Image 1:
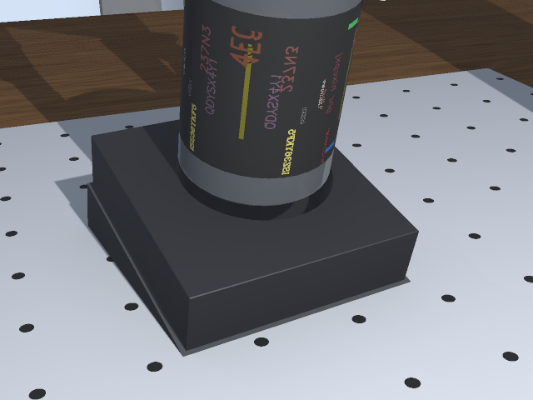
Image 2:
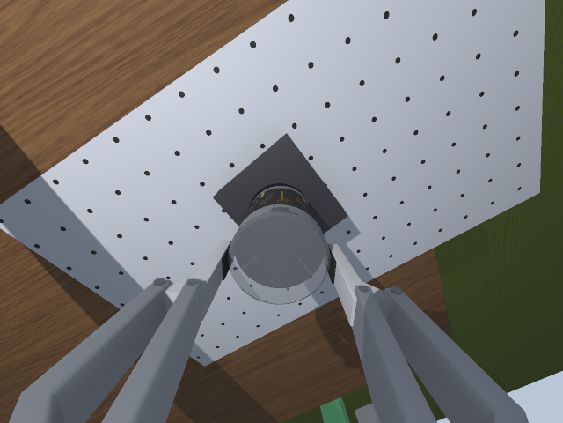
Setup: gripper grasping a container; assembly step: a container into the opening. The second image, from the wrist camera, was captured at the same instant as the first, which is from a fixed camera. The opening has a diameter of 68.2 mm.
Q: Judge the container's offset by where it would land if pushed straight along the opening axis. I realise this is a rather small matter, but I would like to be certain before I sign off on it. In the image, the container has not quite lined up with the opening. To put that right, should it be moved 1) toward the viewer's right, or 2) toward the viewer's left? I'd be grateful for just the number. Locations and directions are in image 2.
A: 2
